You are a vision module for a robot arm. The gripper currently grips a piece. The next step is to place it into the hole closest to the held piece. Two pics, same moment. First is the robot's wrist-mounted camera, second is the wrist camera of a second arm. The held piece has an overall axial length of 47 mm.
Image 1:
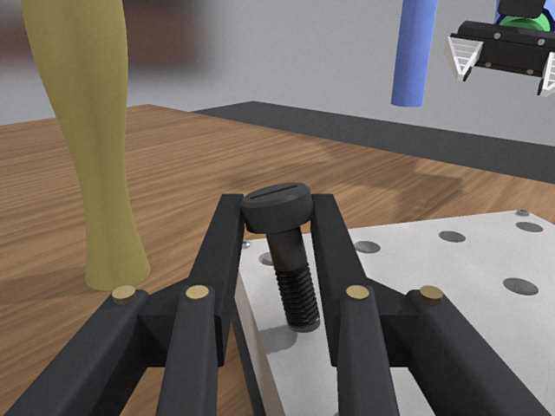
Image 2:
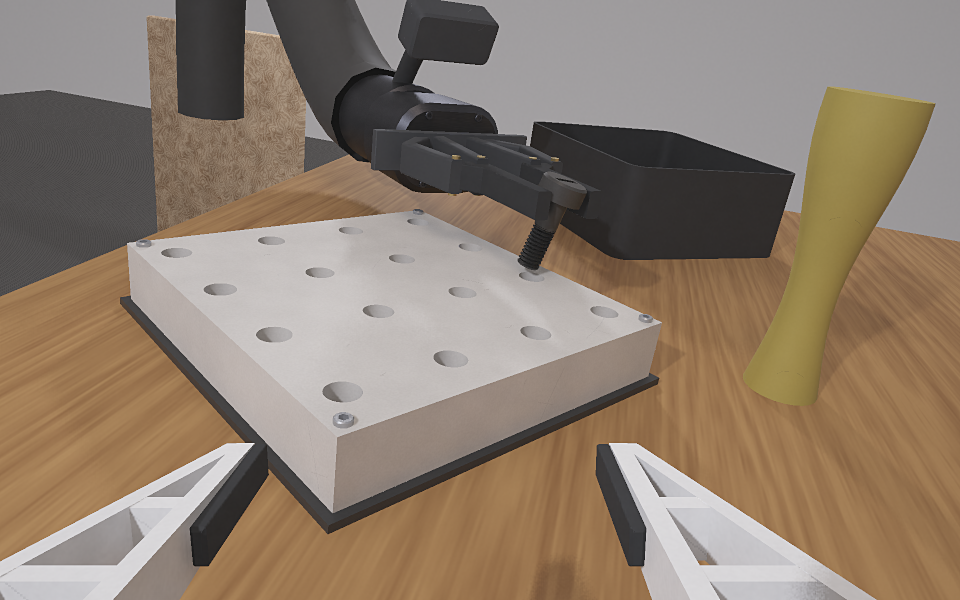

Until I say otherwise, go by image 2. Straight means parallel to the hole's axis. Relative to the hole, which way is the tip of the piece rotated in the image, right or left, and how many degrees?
Left, 15 degrees

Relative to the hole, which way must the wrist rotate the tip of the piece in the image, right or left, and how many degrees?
Right, 15 degrees

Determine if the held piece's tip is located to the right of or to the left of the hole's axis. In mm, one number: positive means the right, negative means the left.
-3.0

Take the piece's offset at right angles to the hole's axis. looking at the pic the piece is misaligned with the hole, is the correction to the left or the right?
to the right

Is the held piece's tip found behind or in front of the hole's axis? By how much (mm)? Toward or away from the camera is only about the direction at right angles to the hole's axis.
4.1 mm behind
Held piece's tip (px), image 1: (303, 319)
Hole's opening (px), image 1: (302, 321)
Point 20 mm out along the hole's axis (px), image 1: (303, 273)
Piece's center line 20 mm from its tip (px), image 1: (291, 267)
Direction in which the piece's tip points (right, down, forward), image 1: [0.22, 0.94, 0.26]
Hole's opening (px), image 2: (531, 276)
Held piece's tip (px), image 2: (527, 264)
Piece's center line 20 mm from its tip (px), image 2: (543, 229)
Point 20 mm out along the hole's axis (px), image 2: (538, 239)
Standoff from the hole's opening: 4.4 mm
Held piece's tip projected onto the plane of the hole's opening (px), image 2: (526, 273)
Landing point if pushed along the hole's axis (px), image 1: (303, 330)
